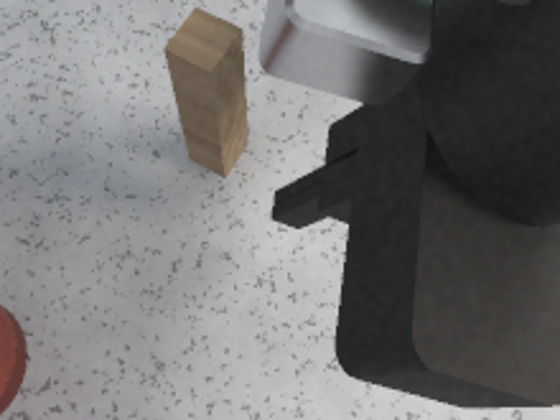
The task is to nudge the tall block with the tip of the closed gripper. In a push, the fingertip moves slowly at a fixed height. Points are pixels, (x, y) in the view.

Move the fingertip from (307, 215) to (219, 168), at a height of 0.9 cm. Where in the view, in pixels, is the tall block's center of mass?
(212, 102)

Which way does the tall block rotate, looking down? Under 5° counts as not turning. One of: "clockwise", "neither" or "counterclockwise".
clockwise
